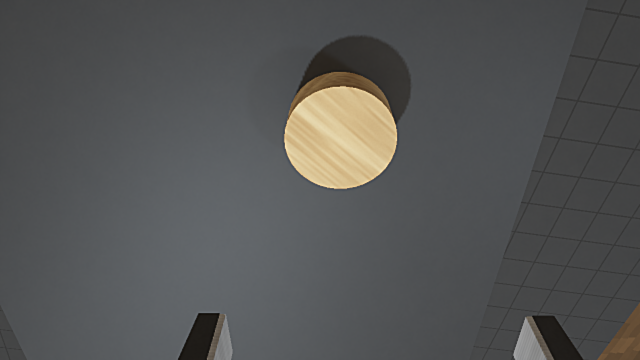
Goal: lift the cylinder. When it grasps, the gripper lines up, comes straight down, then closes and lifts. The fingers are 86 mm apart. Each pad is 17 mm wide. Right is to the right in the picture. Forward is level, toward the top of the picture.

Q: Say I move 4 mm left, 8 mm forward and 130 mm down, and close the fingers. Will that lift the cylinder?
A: Yes

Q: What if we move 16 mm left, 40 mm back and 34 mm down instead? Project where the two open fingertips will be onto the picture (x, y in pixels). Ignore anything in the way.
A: (219, 330) and (426, 332)

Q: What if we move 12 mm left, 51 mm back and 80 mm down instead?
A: (248, 274) and (414, 274)
